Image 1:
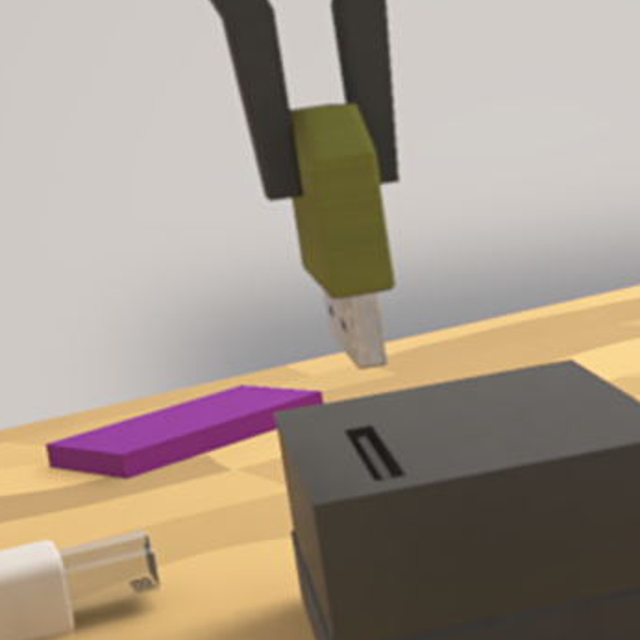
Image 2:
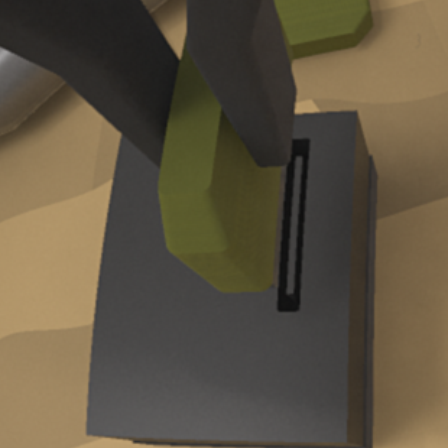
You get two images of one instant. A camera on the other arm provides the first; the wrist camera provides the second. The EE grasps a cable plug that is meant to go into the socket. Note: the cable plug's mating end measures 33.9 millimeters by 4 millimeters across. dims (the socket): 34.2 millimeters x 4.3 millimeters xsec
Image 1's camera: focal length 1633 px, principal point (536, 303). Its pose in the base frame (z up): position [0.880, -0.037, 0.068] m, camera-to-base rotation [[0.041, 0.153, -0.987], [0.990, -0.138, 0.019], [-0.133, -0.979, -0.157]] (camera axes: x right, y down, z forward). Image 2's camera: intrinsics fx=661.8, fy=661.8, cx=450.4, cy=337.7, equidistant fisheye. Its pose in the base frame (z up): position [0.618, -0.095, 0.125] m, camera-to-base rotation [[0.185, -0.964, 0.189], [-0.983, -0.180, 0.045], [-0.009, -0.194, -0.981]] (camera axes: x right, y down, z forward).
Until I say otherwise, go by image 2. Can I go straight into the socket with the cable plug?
Yes. It's lined up and straight, so guide it straight in.
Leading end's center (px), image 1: (356, 348)
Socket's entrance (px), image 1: (373, 451)
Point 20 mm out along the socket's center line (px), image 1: (351, 312)
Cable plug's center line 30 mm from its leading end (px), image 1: (323, 134)
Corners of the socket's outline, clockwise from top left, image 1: (343, 430), (371, 424), (406, 475), (374, 481)
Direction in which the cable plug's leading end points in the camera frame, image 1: [0.13, 0.98, 0.16]
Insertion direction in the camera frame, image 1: [0.13, 0.98, 0.16]
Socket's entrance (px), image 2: (293, 220)
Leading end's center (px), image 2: (272, 188)
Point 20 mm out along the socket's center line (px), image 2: (263, 174)
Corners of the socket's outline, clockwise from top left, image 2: (288, 139), (310, 137), (299, 311), (276, 312)
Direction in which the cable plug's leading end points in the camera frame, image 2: [0.01, 0.19, 0.98]
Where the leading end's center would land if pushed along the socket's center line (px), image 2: (293, 221)
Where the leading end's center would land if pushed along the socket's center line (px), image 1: (372, 451)
